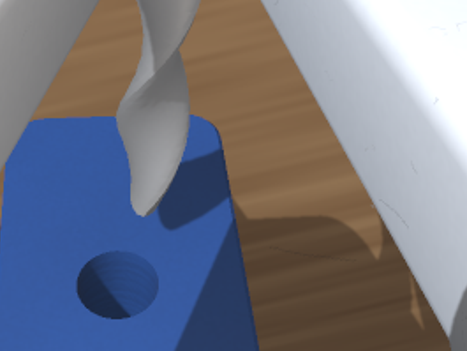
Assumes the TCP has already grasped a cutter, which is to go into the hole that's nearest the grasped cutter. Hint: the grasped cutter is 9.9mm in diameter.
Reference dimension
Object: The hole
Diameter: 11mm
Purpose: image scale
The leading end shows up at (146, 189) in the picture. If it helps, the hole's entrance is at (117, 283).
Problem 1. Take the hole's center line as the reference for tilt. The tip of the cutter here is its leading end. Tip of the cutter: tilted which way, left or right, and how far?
2° to the left
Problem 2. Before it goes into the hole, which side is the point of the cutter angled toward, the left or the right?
It's angled toward the left.
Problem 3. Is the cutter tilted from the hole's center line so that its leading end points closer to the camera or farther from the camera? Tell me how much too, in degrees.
0°
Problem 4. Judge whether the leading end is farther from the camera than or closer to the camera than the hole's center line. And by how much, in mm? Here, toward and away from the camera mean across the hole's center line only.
9.6 mm farther
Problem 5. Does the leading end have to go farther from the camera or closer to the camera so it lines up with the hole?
closer
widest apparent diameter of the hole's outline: 82 px
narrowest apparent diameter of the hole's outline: 68 px
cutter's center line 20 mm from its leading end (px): (156, 75)
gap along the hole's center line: 7.4 mm
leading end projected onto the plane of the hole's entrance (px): (144, 227)
